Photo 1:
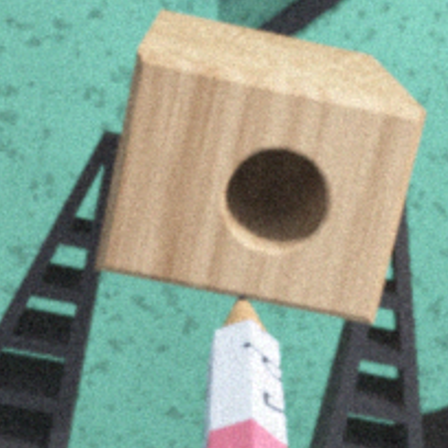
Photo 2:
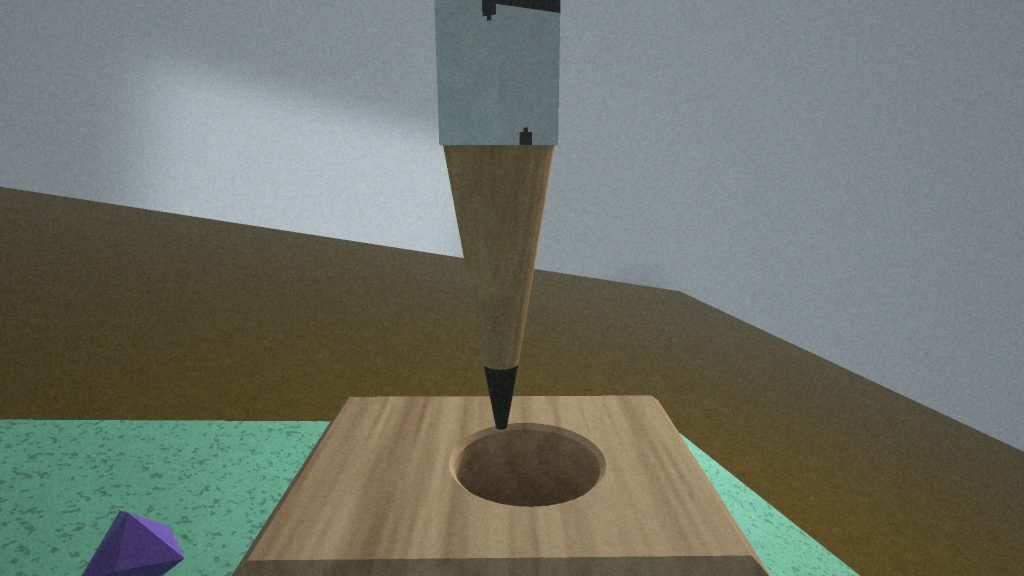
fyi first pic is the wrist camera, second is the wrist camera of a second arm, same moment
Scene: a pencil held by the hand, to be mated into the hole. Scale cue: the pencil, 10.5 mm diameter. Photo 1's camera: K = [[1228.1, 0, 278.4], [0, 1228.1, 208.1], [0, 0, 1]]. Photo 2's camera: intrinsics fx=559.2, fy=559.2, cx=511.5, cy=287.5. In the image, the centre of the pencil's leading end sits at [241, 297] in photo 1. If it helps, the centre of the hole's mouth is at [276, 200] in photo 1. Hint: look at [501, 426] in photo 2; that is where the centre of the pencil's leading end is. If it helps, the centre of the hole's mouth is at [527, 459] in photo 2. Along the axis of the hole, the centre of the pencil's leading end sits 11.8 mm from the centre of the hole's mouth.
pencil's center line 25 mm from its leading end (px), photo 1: [242, 353]
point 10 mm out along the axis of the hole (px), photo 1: [279, 215]
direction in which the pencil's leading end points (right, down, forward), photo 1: [-0.03, -0.25, 0.97]
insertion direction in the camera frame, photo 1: [-0.04, -0.24, 0.97]
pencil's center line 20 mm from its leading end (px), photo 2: [499, 209]
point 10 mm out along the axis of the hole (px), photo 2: [528, 382]
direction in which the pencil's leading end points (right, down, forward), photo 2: [0.00, 0.97, 0.24]
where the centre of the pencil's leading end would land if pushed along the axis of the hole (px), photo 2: [501, 537]
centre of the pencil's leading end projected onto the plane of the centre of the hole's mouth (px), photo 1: [240, 276]
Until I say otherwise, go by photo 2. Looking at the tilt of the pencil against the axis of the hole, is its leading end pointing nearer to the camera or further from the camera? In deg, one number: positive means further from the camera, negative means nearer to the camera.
+1
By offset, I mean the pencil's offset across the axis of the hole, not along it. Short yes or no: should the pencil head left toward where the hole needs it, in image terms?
No
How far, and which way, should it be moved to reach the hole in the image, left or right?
3 mm right
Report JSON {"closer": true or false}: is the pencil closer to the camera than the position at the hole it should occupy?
{"closer": true}
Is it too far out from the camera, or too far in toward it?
Too far in toward the camera, 15 mm.
